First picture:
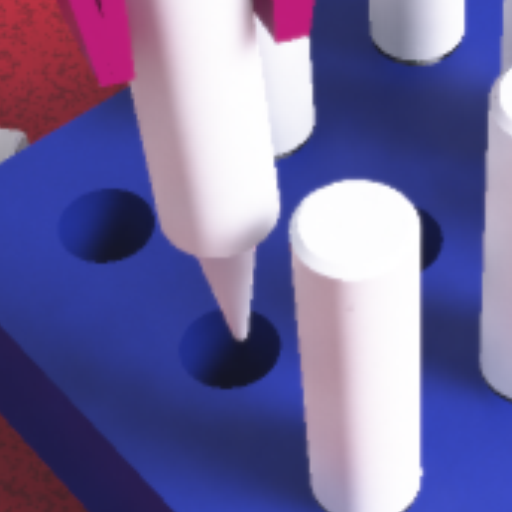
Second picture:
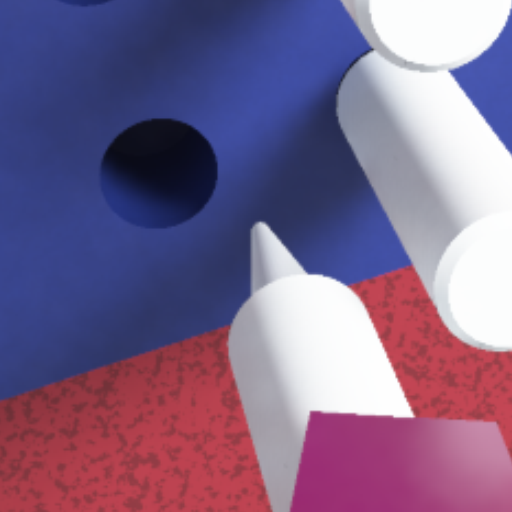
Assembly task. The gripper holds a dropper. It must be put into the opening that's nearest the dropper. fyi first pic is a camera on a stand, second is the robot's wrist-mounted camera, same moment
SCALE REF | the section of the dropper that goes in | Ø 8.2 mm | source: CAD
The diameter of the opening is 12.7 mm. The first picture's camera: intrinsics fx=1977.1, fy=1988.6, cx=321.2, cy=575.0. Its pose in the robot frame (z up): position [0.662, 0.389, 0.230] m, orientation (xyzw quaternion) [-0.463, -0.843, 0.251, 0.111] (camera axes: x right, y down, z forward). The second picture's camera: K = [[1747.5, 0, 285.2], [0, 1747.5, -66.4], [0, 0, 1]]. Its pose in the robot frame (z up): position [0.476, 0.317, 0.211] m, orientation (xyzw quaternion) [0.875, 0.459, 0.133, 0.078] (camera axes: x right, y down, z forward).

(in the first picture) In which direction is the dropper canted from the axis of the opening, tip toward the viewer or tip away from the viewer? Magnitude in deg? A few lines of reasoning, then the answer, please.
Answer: If it were straight, the dropper would be seen about 39° from end-on
It's seen about 38° from end-on
Its back end leans 39 - 38 = 1° toward the viewer, so its tip points away from the viewer
Final answer: away, 1°
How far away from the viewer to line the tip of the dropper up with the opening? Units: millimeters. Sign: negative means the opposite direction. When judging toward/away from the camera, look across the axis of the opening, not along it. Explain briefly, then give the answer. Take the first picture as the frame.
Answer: The first picture: tip at [240, 333], opening at [229, 347]
The second picture: tip at [259, 229], opening at [159, 174]
Let g be the gap along the axis, d the offset away from the first picture's camera, and s the offset to the right in the first picture
s ≈ 1.5 mm
In the first picture it looks 1.4 mm out along the axis: 0.62 g + 0.78 d = 1.4
In the second picture it looks 7.8 mm out along the axis: 0.4 g - 0.42 d - 0.81 s = 7.8
Solving: g = 13.3 mm, d = -8.8 mm
Final answer: 8.8
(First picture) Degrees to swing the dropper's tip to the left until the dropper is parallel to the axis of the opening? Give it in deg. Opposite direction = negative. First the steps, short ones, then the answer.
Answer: Tip at [240, 333]
30 mm back along its center line: [209, 155]
If it were straight, that would be at [217, 148]
The difference has a component of 8.4 px to the left
At about 9.76 px/mm, that's 8.4 / 9.76 = 0.9 mm
Its back end leans asin(0.9 / 30) = 2° that way, so its tip points to the right
Final answer: 2
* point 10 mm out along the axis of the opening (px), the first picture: [222, 295]
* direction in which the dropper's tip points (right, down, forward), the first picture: [0.07, 0.50, 0.86]
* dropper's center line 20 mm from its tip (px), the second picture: [296, 330]
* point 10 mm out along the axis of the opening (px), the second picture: [168, 212]
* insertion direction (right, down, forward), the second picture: [-0.16, -0.26, 0.95]
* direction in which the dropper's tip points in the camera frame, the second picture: [-0.18, -0.29, 0.94]
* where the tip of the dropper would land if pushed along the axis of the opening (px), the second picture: [241, 177]
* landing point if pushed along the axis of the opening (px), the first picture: [249, 403]
